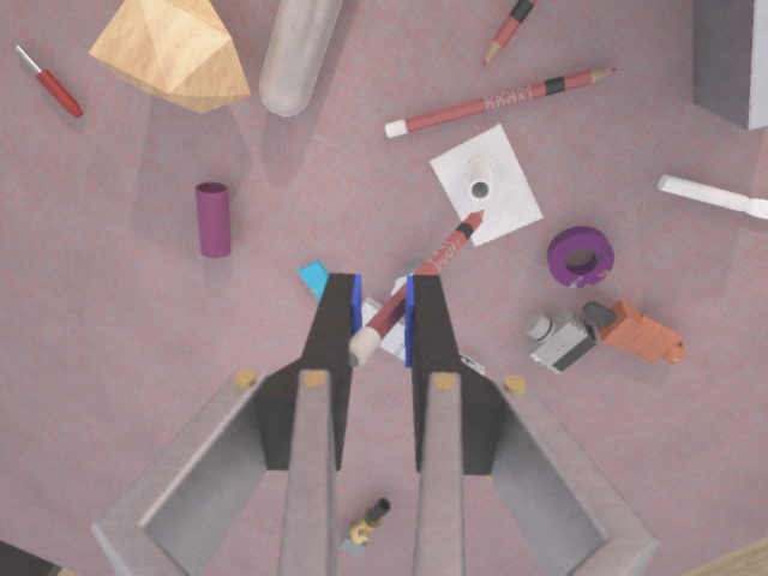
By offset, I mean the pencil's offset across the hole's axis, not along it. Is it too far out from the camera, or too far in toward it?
Too far out from the camera, 1.9 mm.
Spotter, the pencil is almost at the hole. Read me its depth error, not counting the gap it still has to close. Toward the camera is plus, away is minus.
-1.9 mm
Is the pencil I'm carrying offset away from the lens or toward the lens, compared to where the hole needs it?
It's offset away from the lens.
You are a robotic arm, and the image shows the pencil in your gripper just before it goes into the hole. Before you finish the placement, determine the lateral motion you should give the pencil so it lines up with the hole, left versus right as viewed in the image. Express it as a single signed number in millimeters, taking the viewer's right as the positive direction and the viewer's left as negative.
-1.6 mm
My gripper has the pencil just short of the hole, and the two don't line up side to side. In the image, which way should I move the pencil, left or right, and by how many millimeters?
Left, 1.6 mm
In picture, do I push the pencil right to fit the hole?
No
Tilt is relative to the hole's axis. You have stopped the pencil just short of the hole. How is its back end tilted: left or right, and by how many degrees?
Left, 18°
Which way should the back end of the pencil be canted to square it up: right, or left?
It should be canted right.
